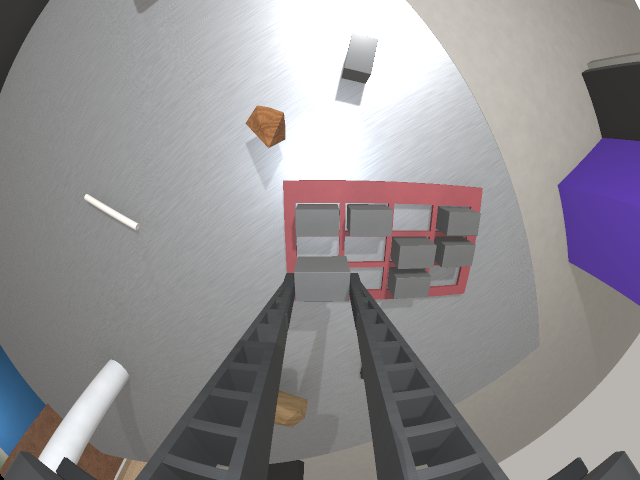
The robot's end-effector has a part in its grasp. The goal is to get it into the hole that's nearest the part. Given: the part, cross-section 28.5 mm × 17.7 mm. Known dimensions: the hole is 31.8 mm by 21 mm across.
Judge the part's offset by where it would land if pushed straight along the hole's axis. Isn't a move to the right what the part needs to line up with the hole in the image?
No

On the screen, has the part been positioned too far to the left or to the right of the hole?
It has been positioned too far to the right.

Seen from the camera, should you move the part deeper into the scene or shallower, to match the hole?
Deeper

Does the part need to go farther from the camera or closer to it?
Farther from the camera, by 1.8 mm.

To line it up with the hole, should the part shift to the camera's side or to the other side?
the other side
